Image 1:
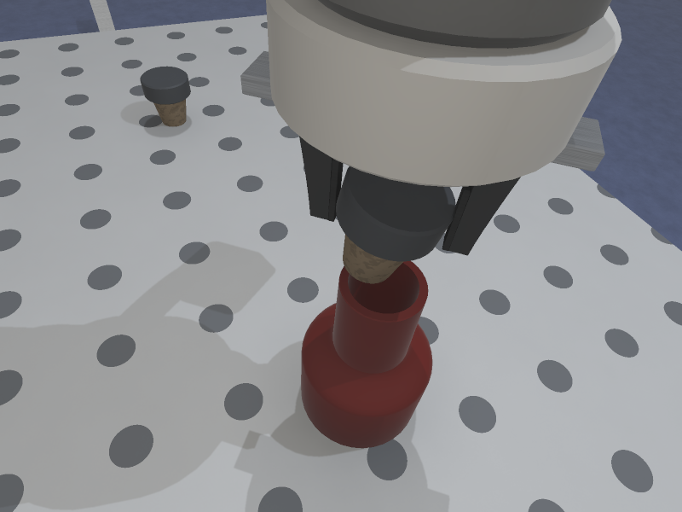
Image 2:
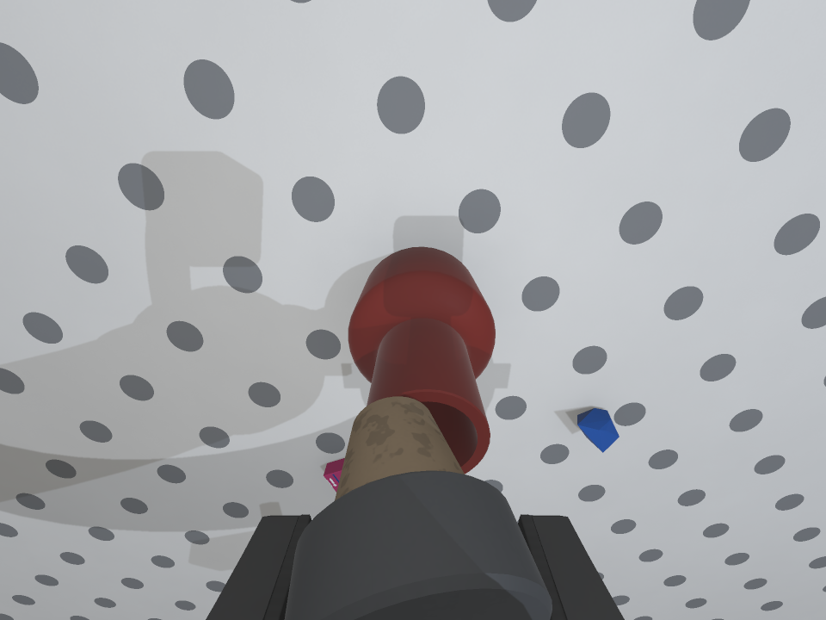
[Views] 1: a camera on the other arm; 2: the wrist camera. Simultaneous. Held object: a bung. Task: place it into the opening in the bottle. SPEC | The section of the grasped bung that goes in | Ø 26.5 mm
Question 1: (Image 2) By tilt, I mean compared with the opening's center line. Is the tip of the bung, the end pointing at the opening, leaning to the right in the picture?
No
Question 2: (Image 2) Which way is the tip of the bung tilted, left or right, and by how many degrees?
Left, 10 degrees
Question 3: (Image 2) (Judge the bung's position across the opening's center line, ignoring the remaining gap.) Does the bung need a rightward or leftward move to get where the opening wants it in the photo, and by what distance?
Rightward, 8.3 mm
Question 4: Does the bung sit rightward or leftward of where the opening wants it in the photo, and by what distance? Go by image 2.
Leftward, 8.3 mm
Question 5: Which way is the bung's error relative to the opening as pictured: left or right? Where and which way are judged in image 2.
Left
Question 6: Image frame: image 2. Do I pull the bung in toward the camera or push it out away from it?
Push it out away from the camera, 6.6 mm.
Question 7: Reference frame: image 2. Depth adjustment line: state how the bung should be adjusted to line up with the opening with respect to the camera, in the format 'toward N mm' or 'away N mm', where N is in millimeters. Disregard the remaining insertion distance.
away 6.6 mm
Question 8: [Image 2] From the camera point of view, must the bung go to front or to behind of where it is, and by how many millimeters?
To behind, 6.6 mm
